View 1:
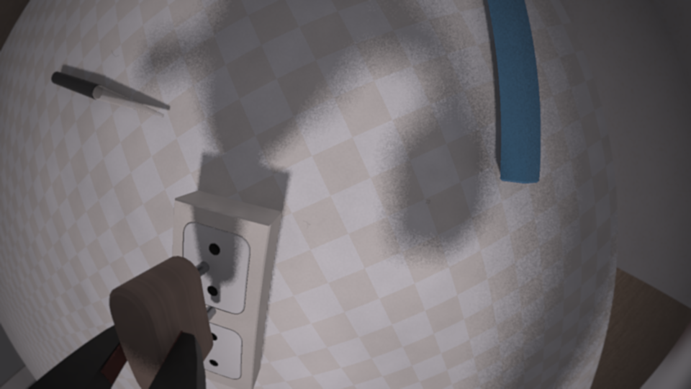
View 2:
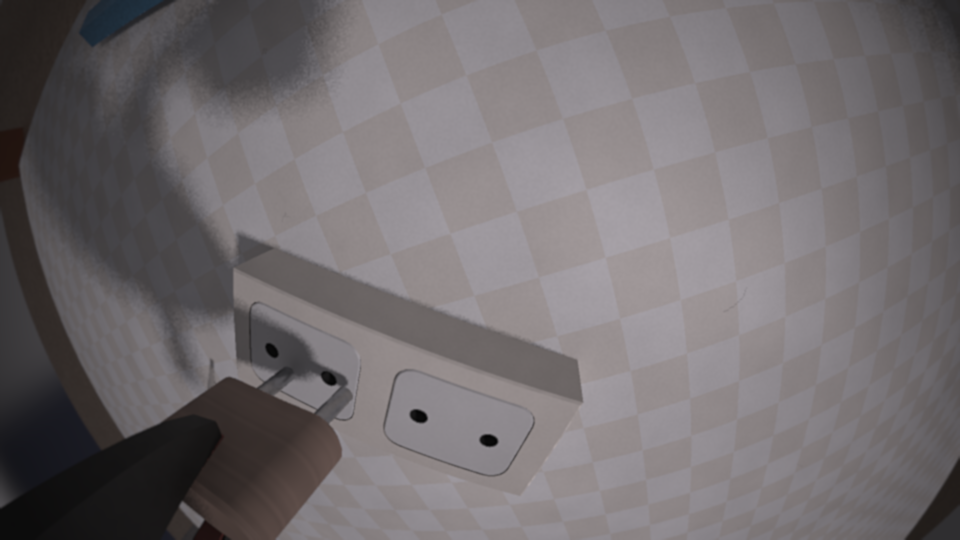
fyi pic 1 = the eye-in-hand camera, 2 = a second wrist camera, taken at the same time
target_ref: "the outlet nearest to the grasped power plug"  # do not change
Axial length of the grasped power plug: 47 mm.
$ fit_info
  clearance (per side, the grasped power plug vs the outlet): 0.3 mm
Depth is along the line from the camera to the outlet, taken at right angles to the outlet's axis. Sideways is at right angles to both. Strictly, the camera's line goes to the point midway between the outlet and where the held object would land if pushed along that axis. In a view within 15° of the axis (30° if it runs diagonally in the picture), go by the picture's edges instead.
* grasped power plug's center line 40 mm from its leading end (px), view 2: (210, 478)
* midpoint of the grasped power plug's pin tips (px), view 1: (208, 288)
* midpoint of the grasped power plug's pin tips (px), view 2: (316, 382)
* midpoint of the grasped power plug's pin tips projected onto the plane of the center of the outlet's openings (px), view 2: (321, 377)
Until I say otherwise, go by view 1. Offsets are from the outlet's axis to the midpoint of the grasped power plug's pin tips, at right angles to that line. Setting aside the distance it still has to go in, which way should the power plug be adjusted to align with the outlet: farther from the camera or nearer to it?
Nearer
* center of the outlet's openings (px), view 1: (213, 271)
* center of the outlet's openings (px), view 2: (299, 364)
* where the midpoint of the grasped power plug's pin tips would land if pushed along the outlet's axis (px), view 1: (210, 285)
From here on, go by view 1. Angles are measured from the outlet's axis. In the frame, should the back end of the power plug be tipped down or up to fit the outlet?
down
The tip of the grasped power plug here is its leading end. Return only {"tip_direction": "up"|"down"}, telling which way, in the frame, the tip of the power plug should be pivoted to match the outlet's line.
{"tip_direction": "up"}
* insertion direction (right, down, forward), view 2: [0.17, -0.32, 0.93]
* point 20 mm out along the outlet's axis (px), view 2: (256, 407)
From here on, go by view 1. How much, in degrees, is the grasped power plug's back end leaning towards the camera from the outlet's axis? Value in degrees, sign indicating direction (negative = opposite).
5
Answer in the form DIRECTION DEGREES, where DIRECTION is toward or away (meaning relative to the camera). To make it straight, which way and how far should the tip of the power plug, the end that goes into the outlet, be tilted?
toward 5
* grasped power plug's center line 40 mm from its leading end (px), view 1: (152, 343)
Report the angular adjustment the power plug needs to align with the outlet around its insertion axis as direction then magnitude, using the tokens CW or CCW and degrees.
CW 13
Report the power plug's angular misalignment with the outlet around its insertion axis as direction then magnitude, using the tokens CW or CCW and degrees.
CCW 13
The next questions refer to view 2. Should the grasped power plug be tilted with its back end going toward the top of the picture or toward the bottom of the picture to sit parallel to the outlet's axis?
down
